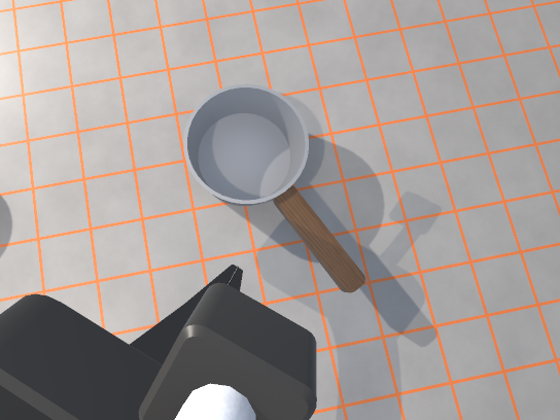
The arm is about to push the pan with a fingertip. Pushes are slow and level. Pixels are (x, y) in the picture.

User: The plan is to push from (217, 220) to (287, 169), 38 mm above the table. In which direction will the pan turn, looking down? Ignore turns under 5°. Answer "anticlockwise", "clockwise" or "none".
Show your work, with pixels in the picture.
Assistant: In the picture, it goes mostly right.
The center of mass is at (250, 158). Projected to the push's height, it's at (251, 153).
The push's line passes below the center of mass.
Pushing right, below the center of mass, turns it counterclockwise.
Answer: anticlockwise
